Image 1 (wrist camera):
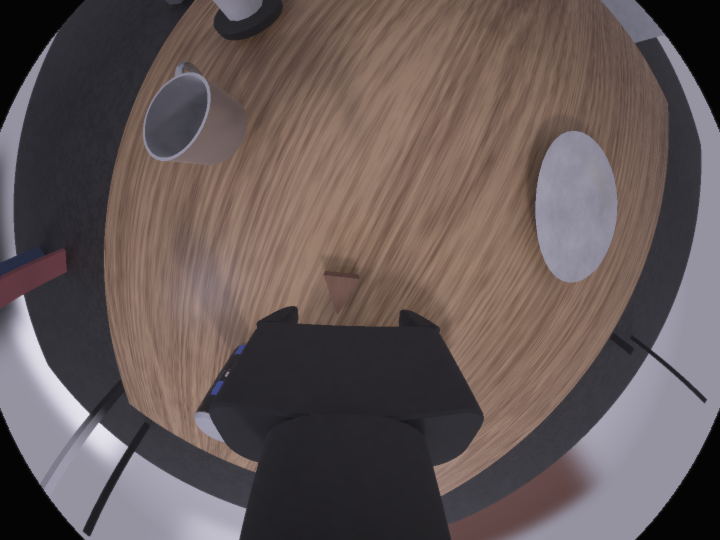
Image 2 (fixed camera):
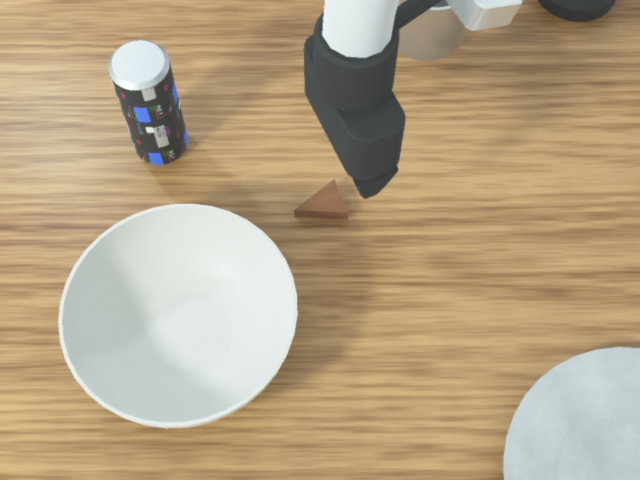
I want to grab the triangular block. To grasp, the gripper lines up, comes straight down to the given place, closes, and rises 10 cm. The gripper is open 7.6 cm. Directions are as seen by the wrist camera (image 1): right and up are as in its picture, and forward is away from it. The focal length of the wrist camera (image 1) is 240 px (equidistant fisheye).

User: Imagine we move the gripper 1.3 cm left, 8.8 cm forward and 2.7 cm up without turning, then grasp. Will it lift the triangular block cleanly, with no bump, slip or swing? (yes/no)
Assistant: yes
